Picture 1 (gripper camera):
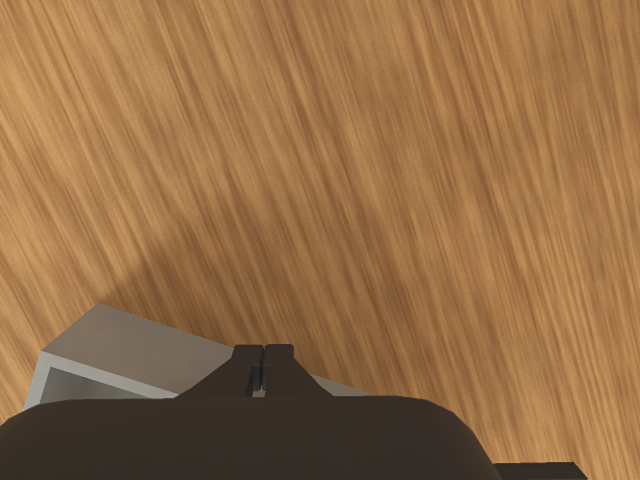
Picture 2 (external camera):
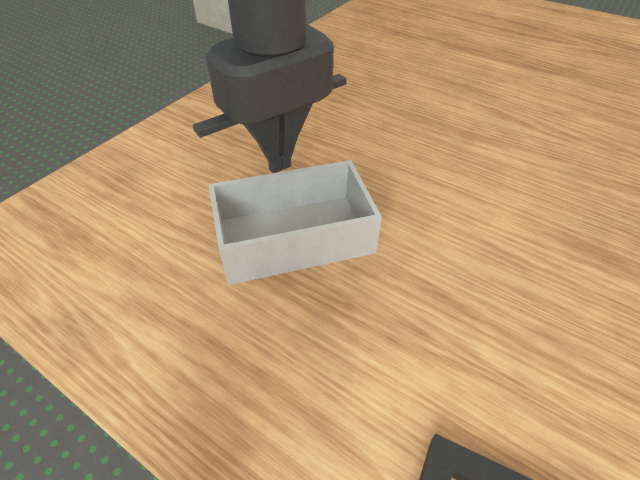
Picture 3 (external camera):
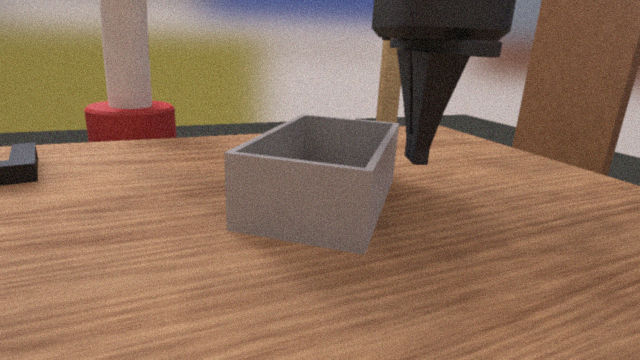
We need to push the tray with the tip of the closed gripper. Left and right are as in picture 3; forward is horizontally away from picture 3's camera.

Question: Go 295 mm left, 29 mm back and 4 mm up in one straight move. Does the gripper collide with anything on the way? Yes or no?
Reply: Yes
